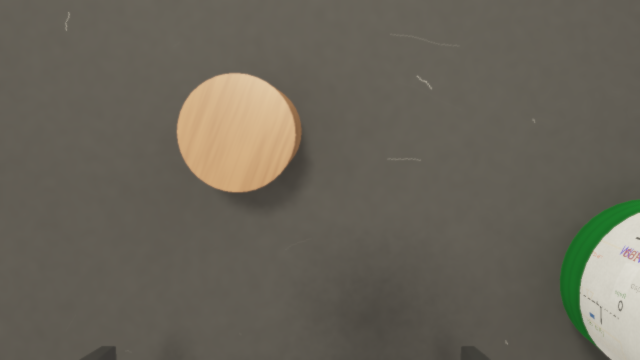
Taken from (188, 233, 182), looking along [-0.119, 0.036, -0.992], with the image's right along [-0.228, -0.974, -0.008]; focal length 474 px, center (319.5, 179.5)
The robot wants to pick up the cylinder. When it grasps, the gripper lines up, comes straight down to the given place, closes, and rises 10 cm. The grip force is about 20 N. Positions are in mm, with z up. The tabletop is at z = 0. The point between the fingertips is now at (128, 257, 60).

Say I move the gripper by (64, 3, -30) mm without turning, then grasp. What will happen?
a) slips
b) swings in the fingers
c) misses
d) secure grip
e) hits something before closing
d
